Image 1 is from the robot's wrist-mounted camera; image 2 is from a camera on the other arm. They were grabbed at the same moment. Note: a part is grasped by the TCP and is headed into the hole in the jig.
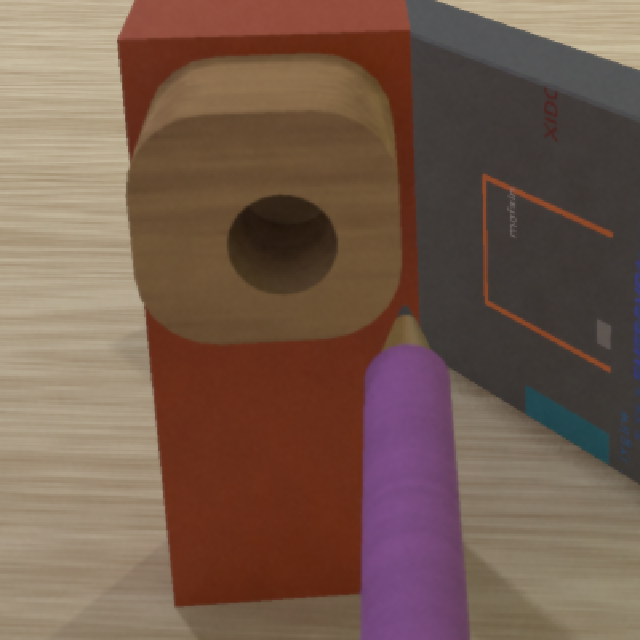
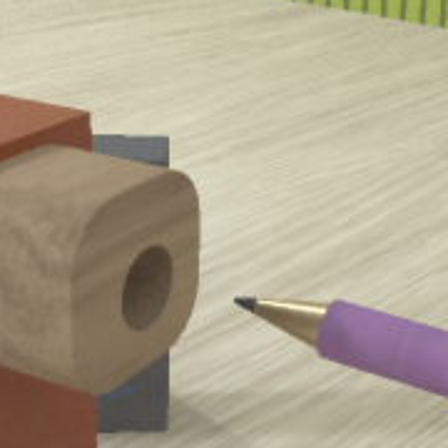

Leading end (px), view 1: (405,308)
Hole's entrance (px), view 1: (282,245)
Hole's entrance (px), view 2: (147,288)
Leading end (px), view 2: (235,299)
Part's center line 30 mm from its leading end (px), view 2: (392,347)
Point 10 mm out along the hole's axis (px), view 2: (200,301)
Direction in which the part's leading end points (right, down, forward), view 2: [-0.89, -0.19, 0.42]
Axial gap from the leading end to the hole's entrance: 7.2 mm
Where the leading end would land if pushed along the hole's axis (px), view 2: (199,290)
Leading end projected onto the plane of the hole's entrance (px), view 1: (403,284)
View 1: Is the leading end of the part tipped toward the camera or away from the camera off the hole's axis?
Toward
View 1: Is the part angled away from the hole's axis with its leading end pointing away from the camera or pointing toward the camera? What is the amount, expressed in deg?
Toward, 1.6 degrees
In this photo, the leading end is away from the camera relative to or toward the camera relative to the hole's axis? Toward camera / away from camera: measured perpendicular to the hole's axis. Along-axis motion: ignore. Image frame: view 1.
Away
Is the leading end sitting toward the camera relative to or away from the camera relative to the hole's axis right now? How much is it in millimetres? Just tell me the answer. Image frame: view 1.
Away, 5.9 mm
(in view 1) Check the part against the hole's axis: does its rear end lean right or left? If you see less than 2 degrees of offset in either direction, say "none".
none
